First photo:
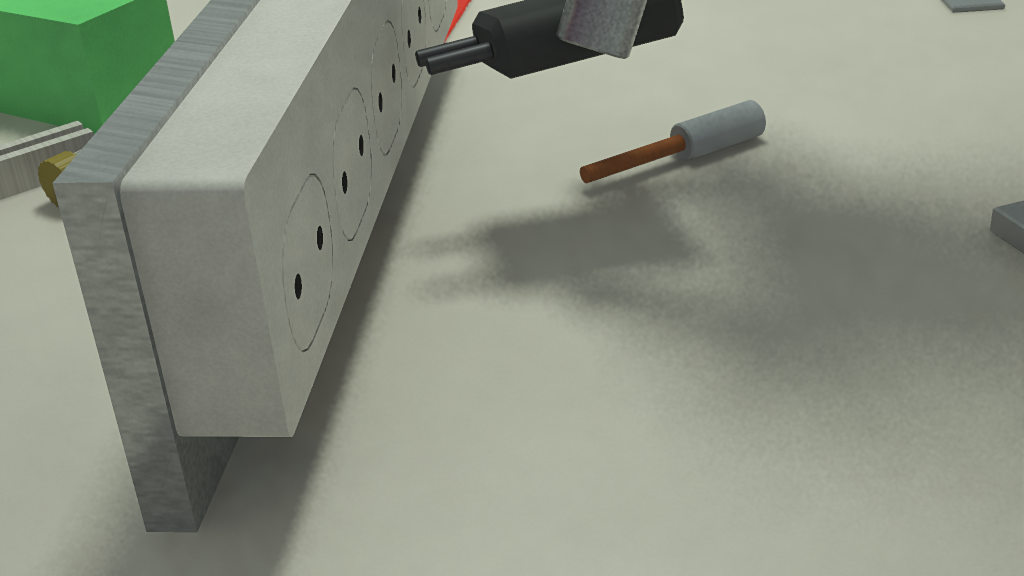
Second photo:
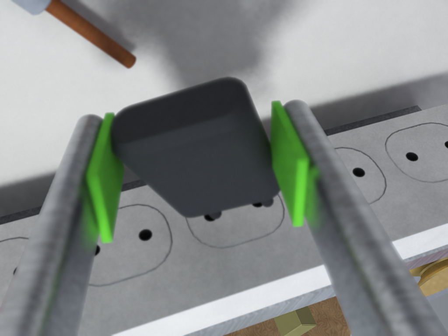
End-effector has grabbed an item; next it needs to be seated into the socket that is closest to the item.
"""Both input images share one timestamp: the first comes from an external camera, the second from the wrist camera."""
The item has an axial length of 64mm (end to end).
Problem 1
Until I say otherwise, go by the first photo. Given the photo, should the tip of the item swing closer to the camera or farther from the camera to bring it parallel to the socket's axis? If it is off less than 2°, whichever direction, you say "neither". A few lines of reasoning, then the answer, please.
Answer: If it were straight, the item would be seen about 80° from end-on
It's seen about 96° from end-on
Its rear end leans 96 - 80 = 16° farther from the camera, so its tip points closer to the camera
Final answer: Farther
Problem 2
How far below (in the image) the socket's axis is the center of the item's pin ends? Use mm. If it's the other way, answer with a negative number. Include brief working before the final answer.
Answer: Tip at [421, 63], socket at [387, 87]
Gap along the axis ≈ 9.5 mm
Pushed straight in, it lands at [384, 64]
Its miss has a component of 23.5 px up in the image
Scale that way ≈ 4.02 px/mm
Offset = 23.5 / 4.02 = 5.8 mm
Final answer: -5.8
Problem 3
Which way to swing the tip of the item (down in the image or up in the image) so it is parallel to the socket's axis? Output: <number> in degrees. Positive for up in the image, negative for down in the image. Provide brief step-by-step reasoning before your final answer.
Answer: Tip at [421, 63]
50 mm back along its center line: [610, 14]
If it were straight, that would be at [622, 58]
The difference has a component of 45.6 px up in the image
At about 4.07 px/mm, that's 45.6 / 4.07 = 11.2 mm
Its rear end leans asin(11.2 / 50) = 13° that way, so its tip points down in the image
Final answer: 13
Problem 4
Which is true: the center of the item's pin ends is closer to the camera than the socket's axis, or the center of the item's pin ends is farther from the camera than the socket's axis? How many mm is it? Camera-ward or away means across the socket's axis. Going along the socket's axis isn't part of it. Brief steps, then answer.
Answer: The first photo: tip at [421, 63], socket at [387, 87]
The second photo: tip at [241, 208], socket at [234, 208]
Let g be the gap along the axis, d the offset away from the first photo's camera, and s the offset downward in the first photo
s ≈ -5.8 mm
In the first photo it looks 8.8 mm out along the axis: 0.98 g + 0.2 d = 8.8
In the second photo it looks 2.7 mm across the axis (right is positive): -1.0 d = 2.7
Solving: g = 9.5 mm, d = -2.7 mm
Final answer: 2.7 mm closer
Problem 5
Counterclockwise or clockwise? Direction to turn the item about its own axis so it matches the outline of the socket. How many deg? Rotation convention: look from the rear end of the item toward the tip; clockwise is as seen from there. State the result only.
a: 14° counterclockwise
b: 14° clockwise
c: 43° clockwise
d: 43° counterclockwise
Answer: a
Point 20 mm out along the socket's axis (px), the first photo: [465, 85]
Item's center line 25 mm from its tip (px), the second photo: [221, 179]
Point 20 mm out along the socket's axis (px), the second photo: [235, 176]
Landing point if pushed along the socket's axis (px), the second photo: [241, 222]
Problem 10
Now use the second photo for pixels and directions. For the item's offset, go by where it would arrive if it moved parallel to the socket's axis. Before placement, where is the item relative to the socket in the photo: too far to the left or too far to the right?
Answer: It's too far to the right.
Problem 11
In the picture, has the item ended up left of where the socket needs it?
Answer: No
